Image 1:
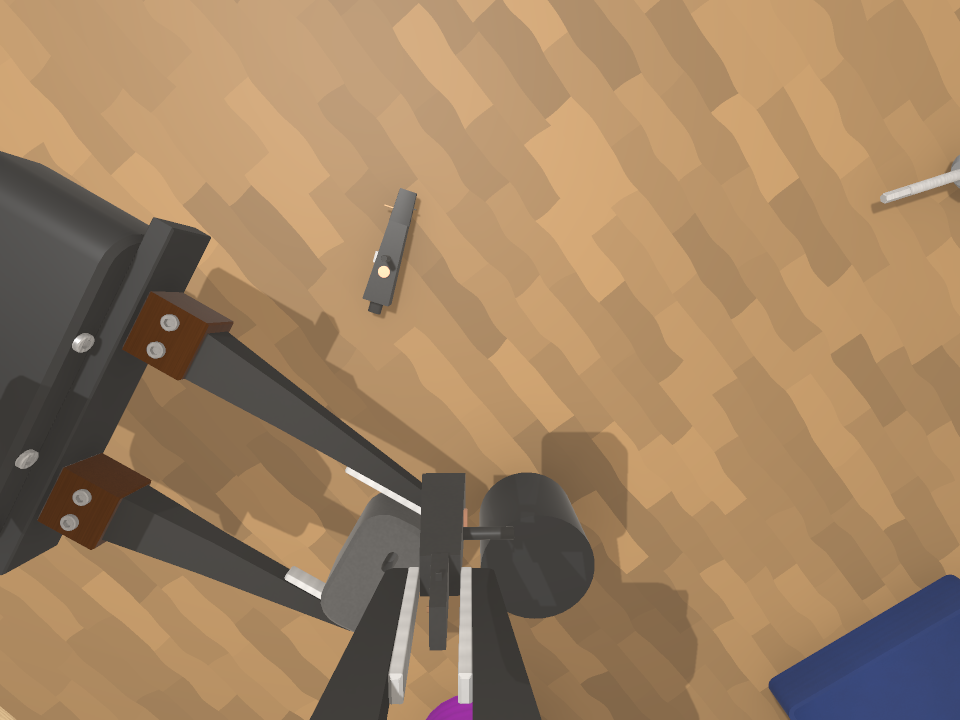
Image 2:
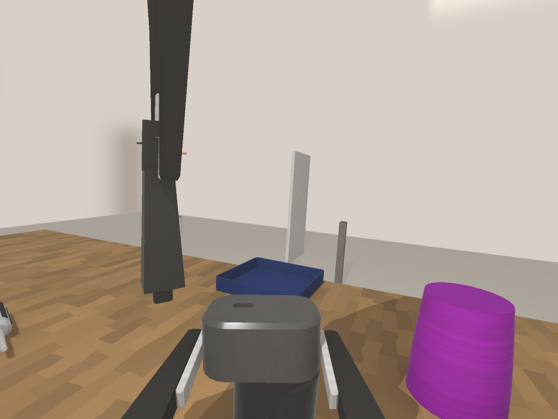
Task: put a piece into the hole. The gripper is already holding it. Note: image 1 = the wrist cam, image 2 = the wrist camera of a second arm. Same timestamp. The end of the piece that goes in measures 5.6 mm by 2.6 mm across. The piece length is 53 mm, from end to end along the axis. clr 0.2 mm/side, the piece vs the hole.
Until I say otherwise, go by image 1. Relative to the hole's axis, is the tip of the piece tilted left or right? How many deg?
0°
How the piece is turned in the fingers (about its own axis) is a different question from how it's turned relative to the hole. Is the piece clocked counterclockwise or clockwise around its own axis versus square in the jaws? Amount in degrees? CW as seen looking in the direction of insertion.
0°
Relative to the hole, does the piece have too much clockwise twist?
No.
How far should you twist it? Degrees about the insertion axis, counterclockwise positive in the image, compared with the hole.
-30
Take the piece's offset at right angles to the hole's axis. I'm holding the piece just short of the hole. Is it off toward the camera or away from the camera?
It's off toward the camera.
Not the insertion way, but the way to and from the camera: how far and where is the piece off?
22.0 mm too close to the camera
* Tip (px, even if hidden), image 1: (444, 486)
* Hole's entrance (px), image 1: (389, 562)
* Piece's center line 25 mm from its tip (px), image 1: (442, 536)
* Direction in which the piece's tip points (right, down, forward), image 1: [-0.05, -0.15, 0.99]
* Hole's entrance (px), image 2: (243, 305)
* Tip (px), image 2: (163, 300)
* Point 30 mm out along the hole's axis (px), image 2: (242, 203)
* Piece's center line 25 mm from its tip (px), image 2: (160, 218)
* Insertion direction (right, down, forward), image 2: [-0.01, 0.99, 0.12]
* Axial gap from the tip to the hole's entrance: 0.2 mm
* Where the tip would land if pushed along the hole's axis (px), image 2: (163, 301)
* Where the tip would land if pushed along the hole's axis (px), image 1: (444, 486)
